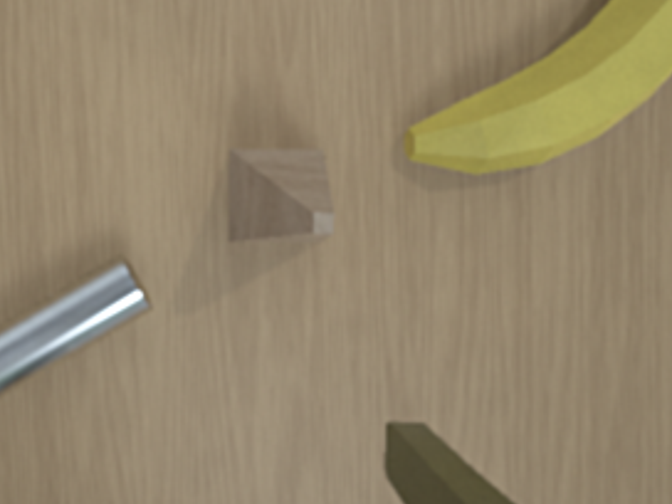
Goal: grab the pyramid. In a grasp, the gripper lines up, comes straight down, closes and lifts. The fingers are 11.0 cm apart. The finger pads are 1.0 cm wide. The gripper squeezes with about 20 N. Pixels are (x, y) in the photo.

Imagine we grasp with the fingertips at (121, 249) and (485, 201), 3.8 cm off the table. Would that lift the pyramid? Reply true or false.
true
